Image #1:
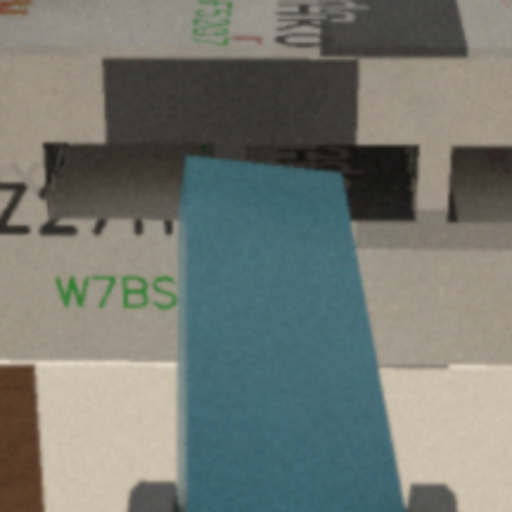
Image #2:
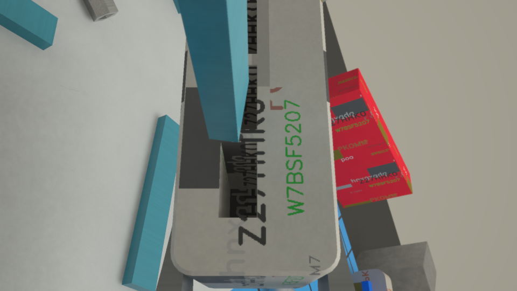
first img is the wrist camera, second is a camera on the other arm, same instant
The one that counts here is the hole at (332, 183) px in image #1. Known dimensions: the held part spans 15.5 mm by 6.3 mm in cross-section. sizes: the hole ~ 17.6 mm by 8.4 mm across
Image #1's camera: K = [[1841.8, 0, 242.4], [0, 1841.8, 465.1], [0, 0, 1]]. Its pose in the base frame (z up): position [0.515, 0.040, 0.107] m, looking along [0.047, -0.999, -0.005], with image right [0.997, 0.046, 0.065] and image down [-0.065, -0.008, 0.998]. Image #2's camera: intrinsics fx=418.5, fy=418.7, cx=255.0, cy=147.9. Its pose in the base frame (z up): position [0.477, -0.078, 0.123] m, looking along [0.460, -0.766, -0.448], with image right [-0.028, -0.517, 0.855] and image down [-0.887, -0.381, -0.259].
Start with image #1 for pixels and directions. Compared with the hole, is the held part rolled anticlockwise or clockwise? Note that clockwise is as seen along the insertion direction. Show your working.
Across its leading end, its midline runs from (182, 185) to (336, 202)
Matched to the hole, that would run from (181, 194) to (337, 192)
So it's rolled about 8° clockwise
Answer: clockwise
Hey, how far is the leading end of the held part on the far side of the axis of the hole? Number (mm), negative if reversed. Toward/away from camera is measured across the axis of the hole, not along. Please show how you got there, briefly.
Image #1: leading end at (259, 193), hole at (332, 183)
Image #2: leading end at (229, 109), hole at (239, 96)
Let g be the gap along the axis, d the offset away from image #1's camera, and s the offset to the right in image #1
s ≈ -7.3 mm
In image #1 it looks 0.7 mm out along the axis: 0.38 g + 0.93 d + 0.05 s = 0.7
In image #2 it looks -2.7 mm out along the axis: 0.48 g - 0.07 d + 0.87 s = -2.7
Solving: g = 7.3 mm, d = -1.9 mm
Answer: -1.9
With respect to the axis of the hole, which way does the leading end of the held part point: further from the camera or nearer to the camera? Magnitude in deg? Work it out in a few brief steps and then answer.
If it were straight, the held part would be seen about 22° from end-on
It's seen about 22° from end-on
Its back end leans 22 - 22 = 0°
Answer: 0°
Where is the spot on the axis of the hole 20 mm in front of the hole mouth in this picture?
(334, 264)
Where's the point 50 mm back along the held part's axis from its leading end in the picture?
(281, 447)
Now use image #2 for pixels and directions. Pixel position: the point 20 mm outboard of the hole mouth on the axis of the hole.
(236, 47)
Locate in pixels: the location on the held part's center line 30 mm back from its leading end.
(218, 10)
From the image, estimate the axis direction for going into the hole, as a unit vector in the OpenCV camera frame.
[0.00, 0.37, 0.93]
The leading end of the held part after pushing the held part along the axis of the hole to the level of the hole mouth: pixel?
(231, 123)
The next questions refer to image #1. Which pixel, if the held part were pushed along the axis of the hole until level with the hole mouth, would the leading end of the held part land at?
(261, 165)
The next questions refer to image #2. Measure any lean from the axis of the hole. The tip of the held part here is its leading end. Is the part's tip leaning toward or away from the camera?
It's leaning toward the camera.
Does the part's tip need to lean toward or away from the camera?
It needs to lean away from the camera.
